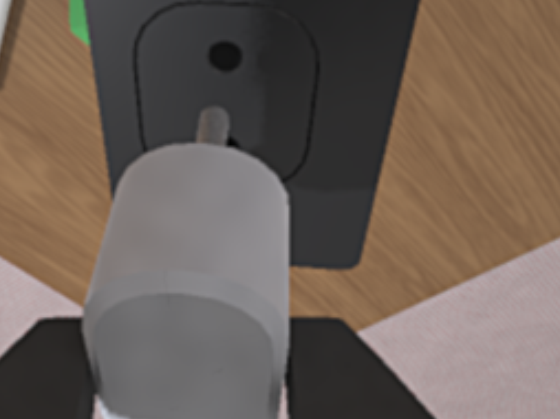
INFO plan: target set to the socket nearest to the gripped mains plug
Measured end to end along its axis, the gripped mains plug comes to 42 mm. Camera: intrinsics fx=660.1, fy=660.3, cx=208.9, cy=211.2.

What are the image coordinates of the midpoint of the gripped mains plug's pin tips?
[214, 164]

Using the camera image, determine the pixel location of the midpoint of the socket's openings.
[224, 106]

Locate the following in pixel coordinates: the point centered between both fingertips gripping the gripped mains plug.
[191, 328]

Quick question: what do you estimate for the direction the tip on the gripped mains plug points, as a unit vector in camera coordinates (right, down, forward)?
[0.09, -0.69, 0.72]

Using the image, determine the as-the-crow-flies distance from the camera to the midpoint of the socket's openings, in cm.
11.7 cm

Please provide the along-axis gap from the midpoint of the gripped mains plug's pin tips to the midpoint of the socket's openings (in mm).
13

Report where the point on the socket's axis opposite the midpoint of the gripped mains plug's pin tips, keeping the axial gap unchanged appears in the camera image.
[217, 153]

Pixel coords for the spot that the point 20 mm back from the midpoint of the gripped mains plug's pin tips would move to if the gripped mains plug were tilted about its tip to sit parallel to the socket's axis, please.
[200, 254]

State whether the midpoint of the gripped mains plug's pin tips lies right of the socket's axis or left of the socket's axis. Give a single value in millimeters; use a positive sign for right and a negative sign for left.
0

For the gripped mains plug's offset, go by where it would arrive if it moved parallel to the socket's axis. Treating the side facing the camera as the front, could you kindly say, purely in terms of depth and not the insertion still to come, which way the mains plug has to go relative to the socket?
Toward the front

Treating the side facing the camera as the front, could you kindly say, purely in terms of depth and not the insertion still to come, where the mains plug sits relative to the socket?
Behind it

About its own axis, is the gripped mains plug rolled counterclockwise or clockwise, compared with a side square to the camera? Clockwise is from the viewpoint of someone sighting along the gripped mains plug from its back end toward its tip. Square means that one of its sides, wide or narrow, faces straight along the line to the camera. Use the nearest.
Counterclockwise

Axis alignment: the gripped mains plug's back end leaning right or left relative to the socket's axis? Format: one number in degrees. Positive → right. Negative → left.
1

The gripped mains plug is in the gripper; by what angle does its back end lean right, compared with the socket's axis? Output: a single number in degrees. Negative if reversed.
1
